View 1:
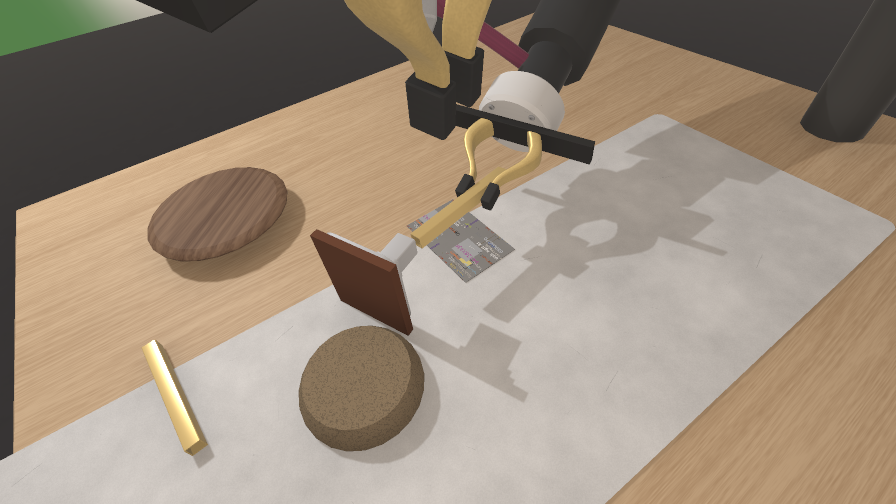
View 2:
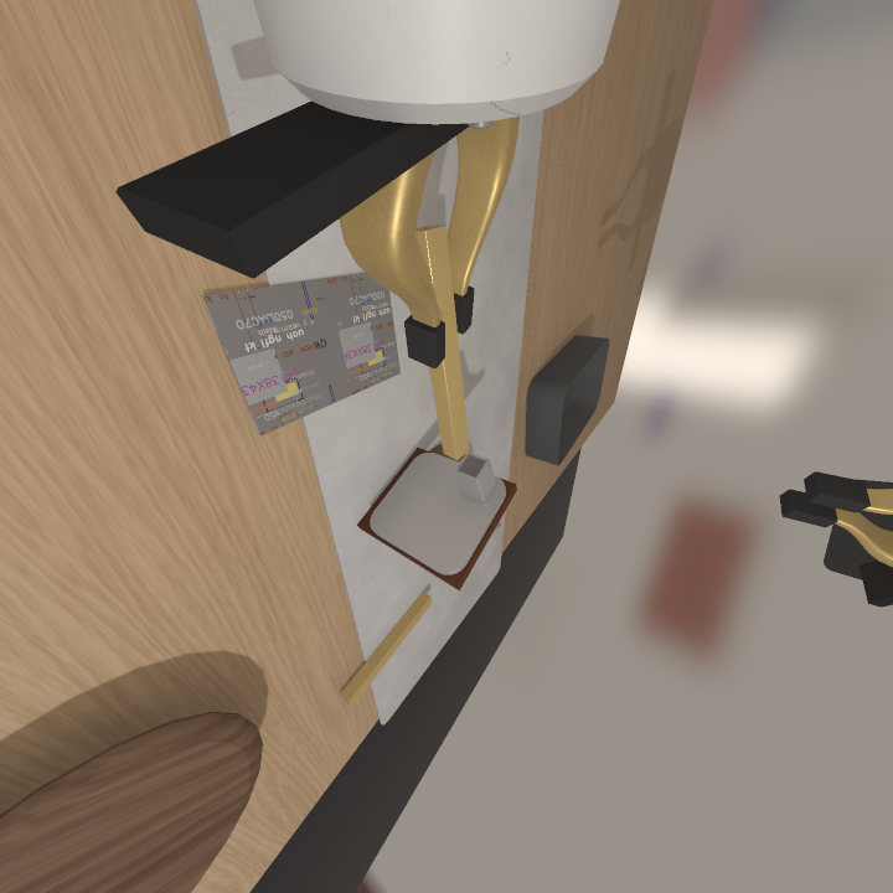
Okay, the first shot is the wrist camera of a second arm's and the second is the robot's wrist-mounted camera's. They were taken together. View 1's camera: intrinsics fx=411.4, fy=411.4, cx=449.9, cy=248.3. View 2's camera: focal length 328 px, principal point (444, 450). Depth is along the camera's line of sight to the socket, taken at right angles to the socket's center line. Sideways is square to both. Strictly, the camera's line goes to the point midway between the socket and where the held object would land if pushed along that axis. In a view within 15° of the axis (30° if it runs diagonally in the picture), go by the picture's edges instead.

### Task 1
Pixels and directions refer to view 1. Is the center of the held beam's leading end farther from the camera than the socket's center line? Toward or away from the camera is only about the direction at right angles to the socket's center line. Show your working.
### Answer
View 1: tip at (416, 241), socket at (407, 243)
View 2: tip at (456, 451), socket at (472, 465)
Let g be the gap along the axis, d the offset away from view 1's camera, and s the offset to the right in view 1
s ≈ 3.6 mm
In view 1 it looks 5.0 mm out along the axis: 0.87 g - 0.5 d = 5.0
In view 2 it looks -5.1 mm across the axis (right is positive): -0.97 d + 0.24 s = -5.1
Solving: g = 9.3 mm, d = 6.1 mm
Final answer: Yes
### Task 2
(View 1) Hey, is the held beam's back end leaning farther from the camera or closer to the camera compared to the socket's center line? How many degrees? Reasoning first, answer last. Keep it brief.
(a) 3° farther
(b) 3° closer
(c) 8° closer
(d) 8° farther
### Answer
Tip at (416, 241)
50 mm back along its center line: (464, 203)
If it were straight, that would be at (452, 198)
The difference has a component of 5.7 px closer to the camera
At about 0.82 px/mm, that's 5.7 / 0.82 = 7.0 mm
Its back end leans asin(7.0 / 50) = 8° that way, so its tip points farther from the camera
Final answer: c
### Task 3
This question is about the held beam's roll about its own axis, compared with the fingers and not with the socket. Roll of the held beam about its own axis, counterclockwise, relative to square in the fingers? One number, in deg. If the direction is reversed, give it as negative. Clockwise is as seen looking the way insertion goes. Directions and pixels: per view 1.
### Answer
-11
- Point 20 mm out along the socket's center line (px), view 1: (423, 224)
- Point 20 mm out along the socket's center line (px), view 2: (463, 441)
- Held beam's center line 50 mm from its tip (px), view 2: (444, 360)
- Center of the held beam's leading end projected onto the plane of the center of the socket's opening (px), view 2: (460, 462)
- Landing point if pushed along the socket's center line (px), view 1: (408, 249)
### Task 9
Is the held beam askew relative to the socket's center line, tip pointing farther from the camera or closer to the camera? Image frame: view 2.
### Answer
Closer
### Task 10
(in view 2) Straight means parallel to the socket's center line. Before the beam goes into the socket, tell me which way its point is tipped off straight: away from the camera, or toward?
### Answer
Toward
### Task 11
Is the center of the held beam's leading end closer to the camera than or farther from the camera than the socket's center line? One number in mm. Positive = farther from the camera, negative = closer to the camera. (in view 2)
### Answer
5.0
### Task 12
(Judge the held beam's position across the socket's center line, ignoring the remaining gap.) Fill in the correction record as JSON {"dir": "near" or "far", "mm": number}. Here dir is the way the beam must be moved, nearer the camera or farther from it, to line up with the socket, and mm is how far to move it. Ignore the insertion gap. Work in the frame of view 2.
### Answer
{"dir": "near", "mm": 5.0}
